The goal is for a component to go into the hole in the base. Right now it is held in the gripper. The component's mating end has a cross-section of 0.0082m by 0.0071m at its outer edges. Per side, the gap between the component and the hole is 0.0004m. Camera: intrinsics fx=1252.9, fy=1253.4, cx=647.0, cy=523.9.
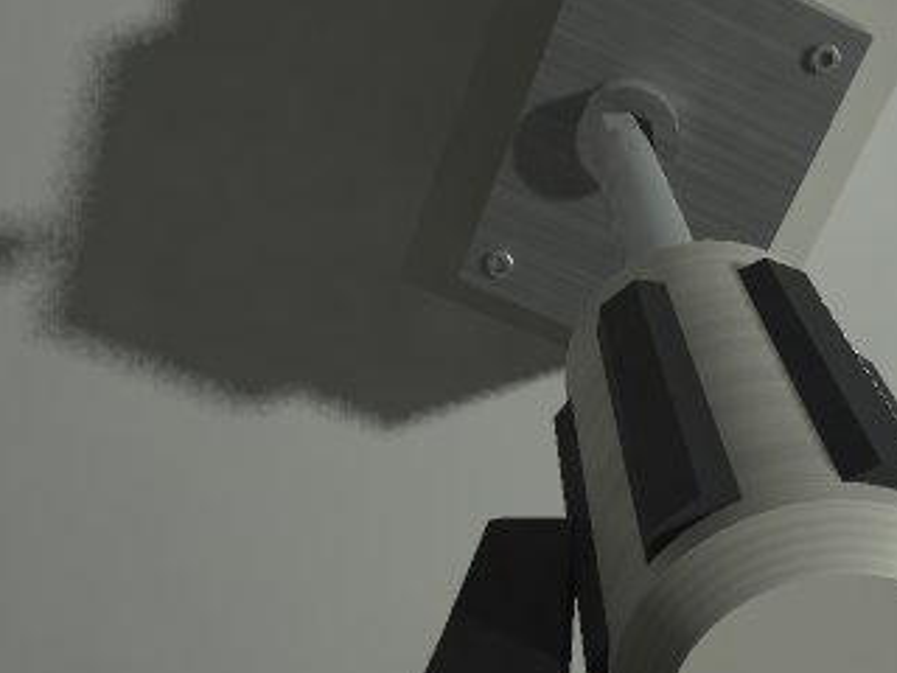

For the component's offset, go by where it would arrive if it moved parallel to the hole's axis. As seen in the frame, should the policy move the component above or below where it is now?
Below

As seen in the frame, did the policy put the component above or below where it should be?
Above

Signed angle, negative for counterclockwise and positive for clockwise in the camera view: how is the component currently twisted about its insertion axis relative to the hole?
-24°

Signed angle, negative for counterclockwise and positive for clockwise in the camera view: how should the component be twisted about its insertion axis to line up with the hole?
24°

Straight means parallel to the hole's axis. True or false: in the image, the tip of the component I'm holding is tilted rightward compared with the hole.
False

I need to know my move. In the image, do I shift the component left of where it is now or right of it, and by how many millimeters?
Right of it, 1.4 mm

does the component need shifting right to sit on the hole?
yes

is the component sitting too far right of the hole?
no

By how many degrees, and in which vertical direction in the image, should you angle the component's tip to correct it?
3° down
